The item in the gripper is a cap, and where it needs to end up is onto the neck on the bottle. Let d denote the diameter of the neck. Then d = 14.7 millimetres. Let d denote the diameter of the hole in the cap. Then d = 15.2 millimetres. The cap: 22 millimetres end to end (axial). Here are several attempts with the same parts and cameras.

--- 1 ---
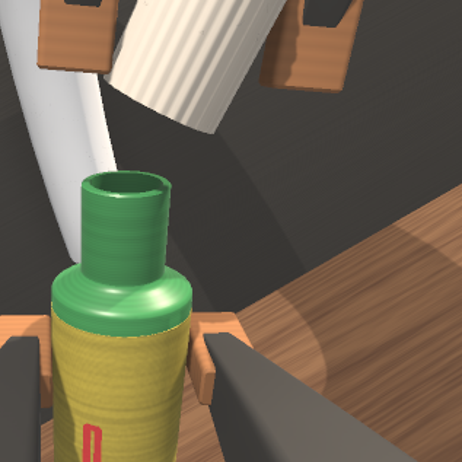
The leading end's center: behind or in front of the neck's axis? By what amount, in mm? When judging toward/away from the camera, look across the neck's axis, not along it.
in front, 1 mm
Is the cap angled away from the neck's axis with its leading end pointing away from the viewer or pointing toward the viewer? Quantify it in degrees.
toward, 3 deg
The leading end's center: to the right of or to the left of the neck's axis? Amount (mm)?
right, 4 mm
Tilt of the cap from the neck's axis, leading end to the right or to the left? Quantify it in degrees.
left, 24 deg

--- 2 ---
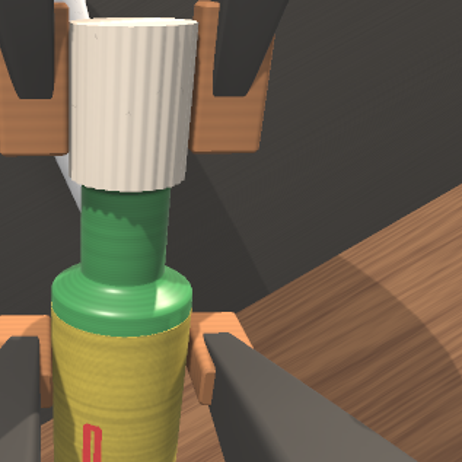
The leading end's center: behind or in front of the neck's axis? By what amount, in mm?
0 mm
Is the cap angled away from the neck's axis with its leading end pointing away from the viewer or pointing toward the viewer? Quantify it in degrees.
0 deg
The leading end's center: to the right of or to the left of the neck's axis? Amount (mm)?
0 mm
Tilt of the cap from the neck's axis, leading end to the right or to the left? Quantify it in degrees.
0 deg

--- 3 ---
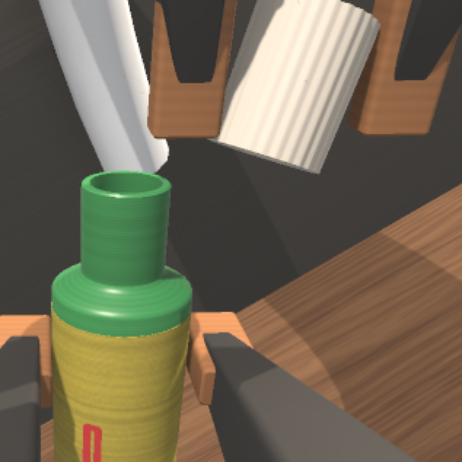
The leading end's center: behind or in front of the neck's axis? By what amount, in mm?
behind, 7 mm
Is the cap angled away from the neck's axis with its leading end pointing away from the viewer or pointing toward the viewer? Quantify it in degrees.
toward, 14 deg
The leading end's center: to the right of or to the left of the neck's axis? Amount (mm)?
right, 22 mm
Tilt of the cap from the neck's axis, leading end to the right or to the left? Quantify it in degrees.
left, 15 deg

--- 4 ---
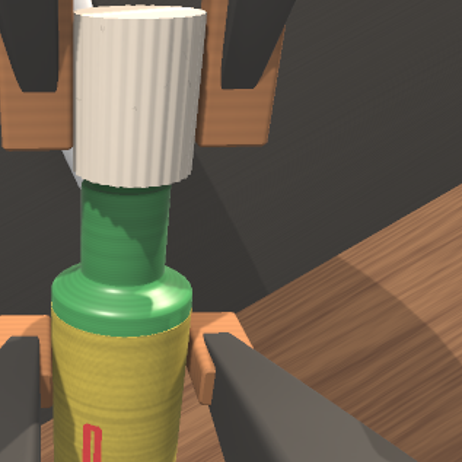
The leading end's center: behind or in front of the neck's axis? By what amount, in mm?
in front, 1 mm
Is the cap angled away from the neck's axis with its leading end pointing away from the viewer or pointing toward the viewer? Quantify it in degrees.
away, 2 deg
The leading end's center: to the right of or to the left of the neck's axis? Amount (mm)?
right, 1 mm
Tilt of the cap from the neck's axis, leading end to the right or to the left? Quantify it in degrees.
0 deg

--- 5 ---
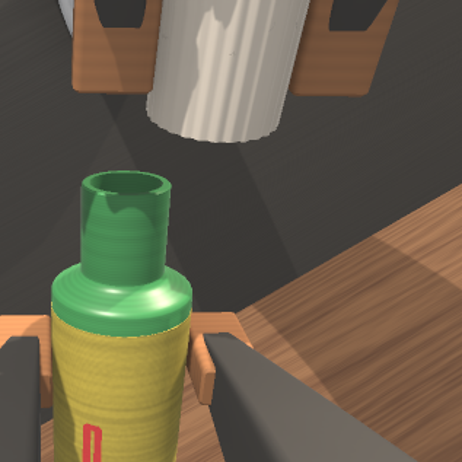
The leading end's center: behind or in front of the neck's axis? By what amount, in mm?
in front, 6 mm
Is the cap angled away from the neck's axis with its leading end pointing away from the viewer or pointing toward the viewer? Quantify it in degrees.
away, 12 deg
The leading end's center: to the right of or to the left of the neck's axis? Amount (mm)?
right, 12 mm
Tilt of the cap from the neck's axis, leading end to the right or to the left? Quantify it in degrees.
left, 3 deg

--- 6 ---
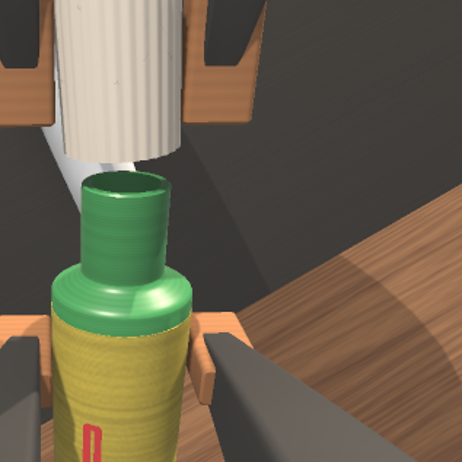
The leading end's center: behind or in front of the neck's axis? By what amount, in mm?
behind, 2 mm
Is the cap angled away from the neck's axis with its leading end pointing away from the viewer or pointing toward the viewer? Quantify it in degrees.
away, 1 deg
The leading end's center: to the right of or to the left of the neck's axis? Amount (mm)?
left, 1 mm
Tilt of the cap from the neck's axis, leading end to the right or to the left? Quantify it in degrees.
right, 4 deg

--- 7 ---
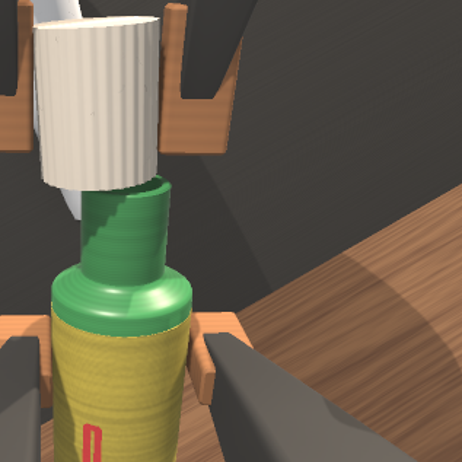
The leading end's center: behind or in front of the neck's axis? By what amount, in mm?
behind, 1 mm
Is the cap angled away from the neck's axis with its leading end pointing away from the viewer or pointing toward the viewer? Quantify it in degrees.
0 deg
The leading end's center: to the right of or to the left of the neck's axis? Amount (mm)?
left, 4 mm
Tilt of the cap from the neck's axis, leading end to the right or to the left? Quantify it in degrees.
right, 3 deg

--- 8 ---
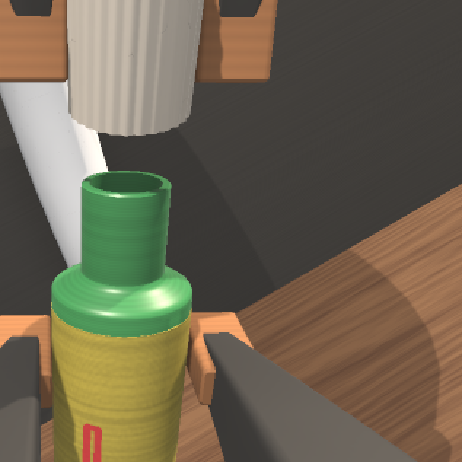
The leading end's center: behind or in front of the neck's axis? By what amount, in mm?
0 mm
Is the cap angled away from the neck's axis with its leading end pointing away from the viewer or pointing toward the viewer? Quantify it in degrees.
away, 13 deg
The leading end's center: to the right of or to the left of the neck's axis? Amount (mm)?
0 mm
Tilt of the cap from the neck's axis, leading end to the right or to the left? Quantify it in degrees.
left, 1 deg
